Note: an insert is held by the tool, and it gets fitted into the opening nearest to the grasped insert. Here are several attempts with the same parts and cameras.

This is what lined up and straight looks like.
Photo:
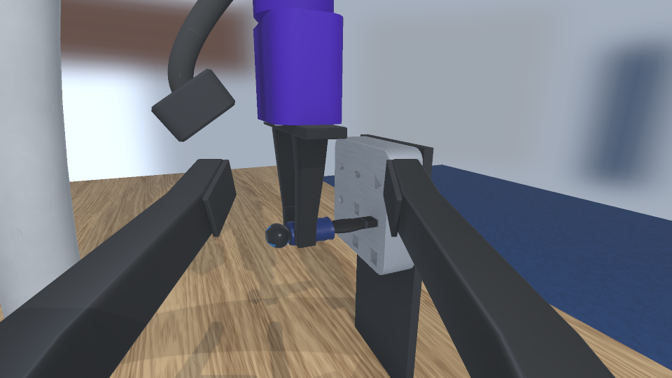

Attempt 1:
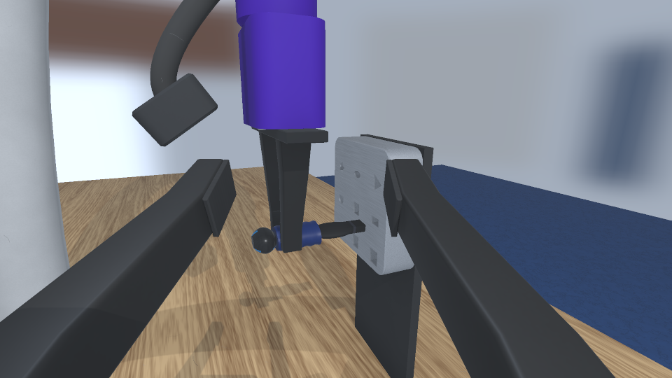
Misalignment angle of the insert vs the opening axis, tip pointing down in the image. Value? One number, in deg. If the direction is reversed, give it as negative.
0

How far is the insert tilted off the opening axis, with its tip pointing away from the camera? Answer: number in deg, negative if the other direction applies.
0
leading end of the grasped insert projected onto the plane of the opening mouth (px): (373, 223)

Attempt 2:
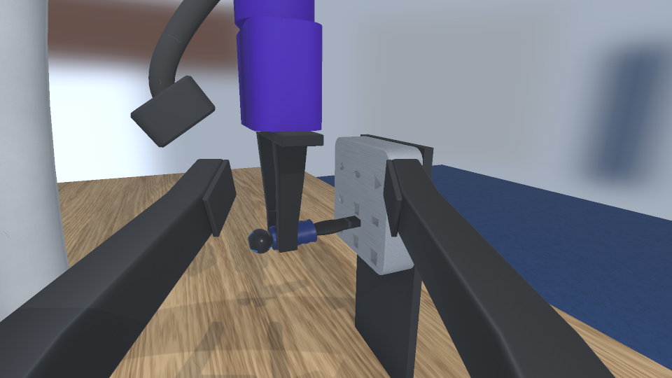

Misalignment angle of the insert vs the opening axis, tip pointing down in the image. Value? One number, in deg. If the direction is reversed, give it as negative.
-3

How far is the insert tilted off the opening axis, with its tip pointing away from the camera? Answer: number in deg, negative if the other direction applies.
-2
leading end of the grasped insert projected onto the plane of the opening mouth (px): (371, 219)

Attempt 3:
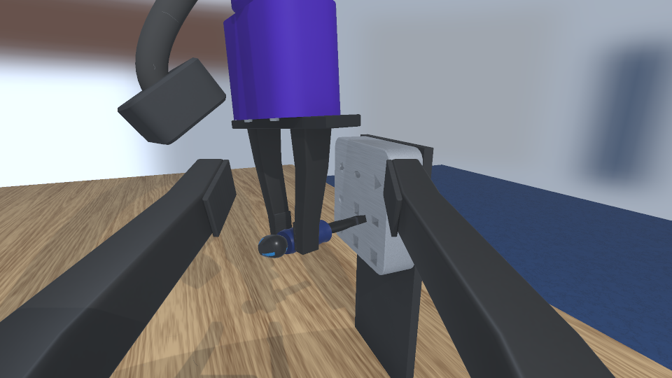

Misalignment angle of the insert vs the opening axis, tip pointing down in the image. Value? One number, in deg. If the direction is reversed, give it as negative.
-7

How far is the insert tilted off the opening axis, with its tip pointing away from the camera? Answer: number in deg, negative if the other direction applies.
15
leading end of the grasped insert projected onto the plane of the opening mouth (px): (374, 216)

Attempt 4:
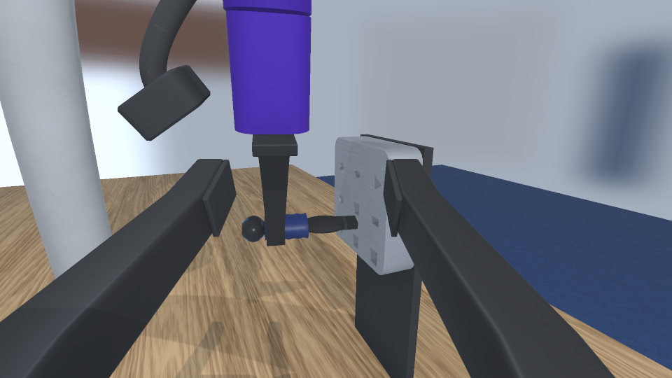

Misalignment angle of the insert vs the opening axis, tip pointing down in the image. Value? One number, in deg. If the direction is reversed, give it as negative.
4

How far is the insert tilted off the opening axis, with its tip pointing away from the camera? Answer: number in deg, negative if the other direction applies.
-9
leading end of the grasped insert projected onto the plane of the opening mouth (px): (374, 219)
